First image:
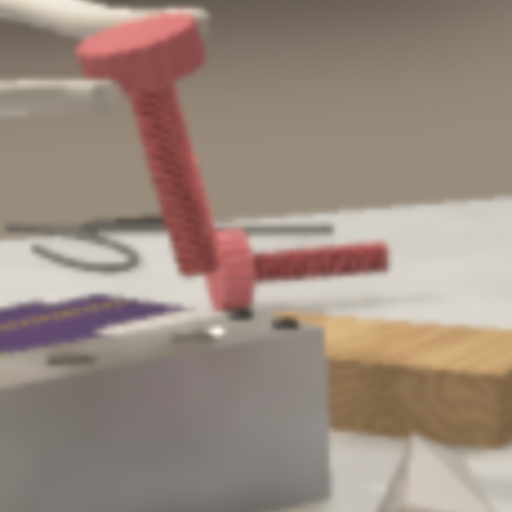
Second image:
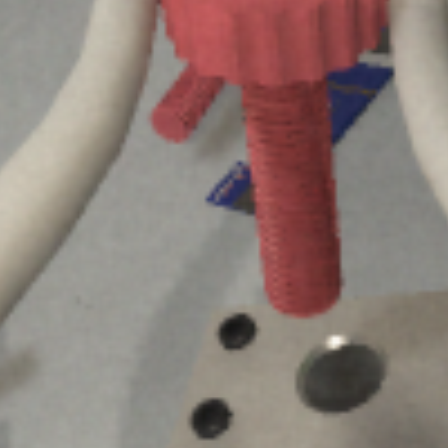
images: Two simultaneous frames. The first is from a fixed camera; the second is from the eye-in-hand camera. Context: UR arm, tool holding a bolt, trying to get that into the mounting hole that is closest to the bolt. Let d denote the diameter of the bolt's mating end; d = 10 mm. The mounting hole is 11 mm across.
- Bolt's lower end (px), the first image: [201, 268]
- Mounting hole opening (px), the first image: [196, 334]
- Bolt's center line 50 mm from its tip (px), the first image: [137, 39]
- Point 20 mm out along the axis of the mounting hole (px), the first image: [191, 238]
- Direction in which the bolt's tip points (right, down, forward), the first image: [0.32, 0.91, 0.26]
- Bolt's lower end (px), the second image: [304, 289]
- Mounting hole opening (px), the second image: [341, 372]
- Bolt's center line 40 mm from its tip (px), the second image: [279, 36]
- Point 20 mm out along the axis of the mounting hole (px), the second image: [290, 267]
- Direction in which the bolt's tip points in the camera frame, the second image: [0.08, 0.82, 0.56]
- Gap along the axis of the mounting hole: 14.0 mm
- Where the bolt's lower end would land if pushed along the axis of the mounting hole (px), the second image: [338, 362]
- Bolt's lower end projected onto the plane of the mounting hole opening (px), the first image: [204, 335]

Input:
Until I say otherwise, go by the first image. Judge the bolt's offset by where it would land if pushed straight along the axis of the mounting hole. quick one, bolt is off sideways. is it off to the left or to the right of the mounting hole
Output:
to the right

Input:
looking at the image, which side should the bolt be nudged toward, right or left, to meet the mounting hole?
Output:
left

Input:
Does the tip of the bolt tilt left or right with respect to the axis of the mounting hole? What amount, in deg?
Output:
Right, 12 degrees

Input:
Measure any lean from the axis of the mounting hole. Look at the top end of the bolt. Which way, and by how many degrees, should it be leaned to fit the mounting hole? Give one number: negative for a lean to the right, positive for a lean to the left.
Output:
-12°

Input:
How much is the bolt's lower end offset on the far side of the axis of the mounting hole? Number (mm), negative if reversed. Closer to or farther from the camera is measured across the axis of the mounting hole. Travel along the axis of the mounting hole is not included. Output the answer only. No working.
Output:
-1.0

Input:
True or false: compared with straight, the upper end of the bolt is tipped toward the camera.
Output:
True

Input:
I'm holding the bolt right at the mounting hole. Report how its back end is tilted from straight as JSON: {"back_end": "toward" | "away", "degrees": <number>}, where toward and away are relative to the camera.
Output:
{"back_end": "toward", "degrees": 10}

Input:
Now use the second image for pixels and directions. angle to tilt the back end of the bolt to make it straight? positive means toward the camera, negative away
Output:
-7°

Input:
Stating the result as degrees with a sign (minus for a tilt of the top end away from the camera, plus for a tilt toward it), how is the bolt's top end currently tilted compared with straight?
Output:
+7°
